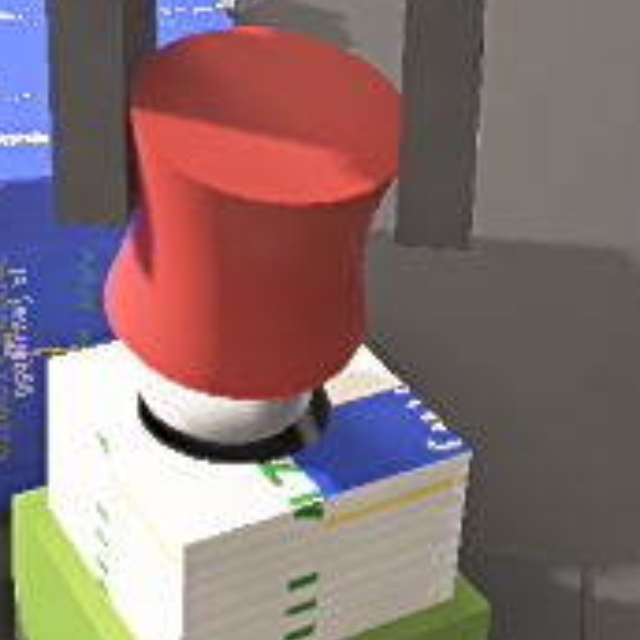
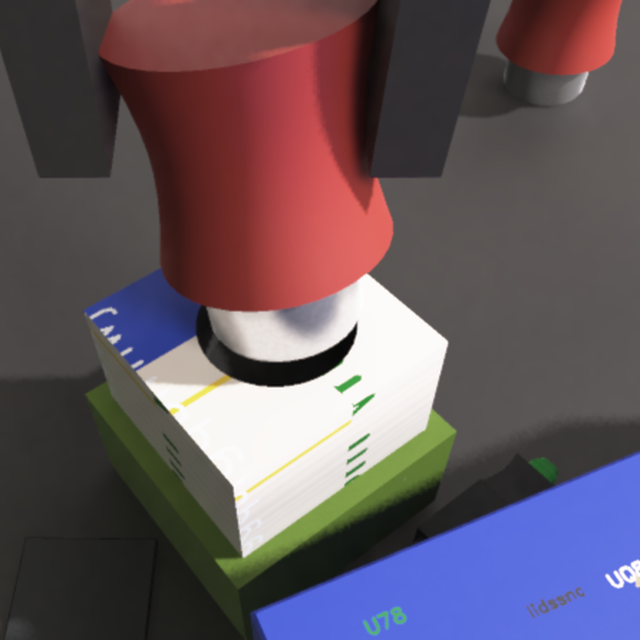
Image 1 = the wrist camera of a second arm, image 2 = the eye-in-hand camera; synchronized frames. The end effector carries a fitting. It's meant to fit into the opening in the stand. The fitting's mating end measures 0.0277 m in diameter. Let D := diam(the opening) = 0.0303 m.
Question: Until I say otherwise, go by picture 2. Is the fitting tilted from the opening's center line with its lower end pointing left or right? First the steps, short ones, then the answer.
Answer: Lower end at (286, 312)
50 mm back along its center line: (237, 23)
If it were straight, that would be at (283, 48)
The difference has a component of 46.9 px left
At about 7.59 px/mm, that's 46.9 / 7.59 = 6.2 mm
Its rear end leans asin(6.2 / 50) = 7° that way, so its lower end points right
Final answer: right
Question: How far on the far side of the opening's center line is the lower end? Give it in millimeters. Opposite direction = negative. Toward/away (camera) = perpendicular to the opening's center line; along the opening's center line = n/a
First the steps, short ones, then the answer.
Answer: Picture 2: lower end at (286, 312), opening at (276, 322)
Picture 1: lower end at (223, 378), opening at (233, 404)
Let g be the gap along the axis, d the offset away from picture 2's camera, and s the offset to the right in picture 2
s ≈ 2.0 mm
In picture 2 it looks 1.7 mm out along the axis: 0.66 g + 0.75 d - 0.01 s = 1.7
In picture 1 it looks 3.9 mm out along the axis: 0.81 g - 0.57 d + 0.08 s = 3.9
Solving: g = 3.8 mm, d = -1.1 mm
Final answer: -1.1
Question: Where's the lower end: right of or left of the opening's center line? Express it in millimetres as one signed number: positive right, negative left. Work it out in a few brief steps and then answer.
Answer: Lower end at (286, 312), opening at (276, 322)
Gap along the axis ≈ 3.8 mm
Pushed straight in, it lands at (287, 326)
Its miss has a component of 10.5 px right
Scale that way ≈ 5.39 px/mm
Offset = 10.5 / 5.39 = 1.9 mm
Final answer: +1.9
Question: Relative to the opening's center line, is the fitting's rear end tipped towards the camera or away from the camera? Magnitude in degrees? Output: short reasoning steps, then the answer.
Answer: If it were straight, the fitting would be seen about 42° from end-on
It's seen about 52° from end-on
Its rear end leans 52 - 42 = 10° away from the camera, so its lower end points towards the camera
Final answer: away, 10°
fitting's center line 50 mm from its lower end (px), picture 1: (271, 120)
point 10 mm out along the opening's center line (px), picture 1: (236, 349)
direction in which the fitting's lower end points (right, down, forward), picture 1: [-0.18, 0.79, 0.59]
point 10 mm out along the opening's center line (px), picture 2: (275, 284)
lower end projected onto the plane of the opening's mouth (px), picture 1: (222, 398)
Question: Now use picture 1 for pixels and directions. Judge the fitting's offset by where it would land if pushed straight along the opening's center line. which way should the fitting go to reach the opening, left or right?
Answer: right
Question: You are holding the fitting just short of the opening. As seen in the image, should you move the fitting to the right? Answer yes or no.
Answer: Yes
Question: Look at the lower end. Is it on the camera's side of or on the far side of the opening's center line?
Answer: far side
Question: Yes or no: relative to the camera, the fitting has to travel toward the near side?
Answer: Yes
